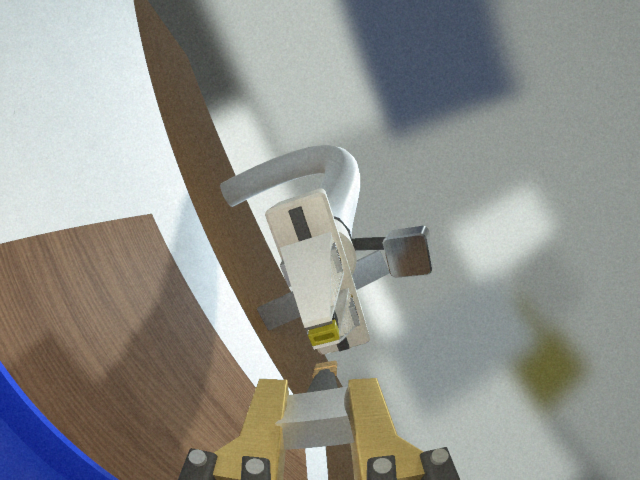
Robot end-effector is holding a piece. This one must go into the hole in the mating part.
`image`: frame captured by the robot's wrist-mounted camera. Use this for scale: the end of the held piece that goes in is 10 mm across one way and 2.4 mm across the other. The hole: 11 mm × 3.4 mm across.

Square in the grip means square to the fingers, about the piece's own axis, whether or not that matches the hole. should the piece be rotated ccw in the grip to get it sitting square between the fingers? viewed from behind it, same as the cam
no
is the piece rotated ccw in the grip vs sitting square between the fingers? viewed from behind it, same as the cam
yes
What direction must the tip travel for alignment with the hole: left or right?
Left
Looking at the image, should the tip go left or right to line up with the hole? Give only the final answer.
Left
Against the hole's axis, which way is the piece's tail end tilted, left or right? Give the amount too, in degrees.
Left, 4°
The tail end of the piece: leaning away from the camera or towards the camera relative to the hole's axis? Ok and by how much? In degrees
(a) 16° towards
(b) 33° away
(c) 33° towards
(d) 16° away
a
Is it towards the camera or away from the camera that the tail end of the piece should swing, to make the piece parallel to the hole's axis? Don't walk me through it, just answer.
Away
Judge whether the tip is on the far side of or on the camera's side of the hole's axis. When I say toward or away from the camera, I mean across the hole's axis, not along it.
Camera's side
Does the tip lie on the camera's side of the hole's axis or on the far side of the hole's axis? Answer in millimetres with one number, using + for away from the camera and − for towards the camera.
-3.4
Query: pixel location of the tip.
[326, 364]
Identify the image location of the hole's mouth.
[323, 337]
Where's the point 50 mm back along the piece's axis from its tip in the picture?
[315, 432]
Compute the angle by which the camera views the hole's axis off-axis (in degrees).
35°
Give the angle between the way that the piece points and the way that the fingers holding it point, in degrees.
20°
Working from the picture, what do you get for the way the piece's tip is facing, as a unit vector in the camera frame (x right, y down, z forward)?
[0.08, 0.03, 1.00]
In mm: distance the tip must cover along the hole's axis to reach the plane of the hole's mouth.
26.4 mm
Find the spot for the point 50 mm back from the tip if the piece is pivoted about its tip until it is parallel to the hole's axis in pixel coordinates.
[327, 459]
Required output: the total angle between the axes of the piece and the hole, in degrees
16°
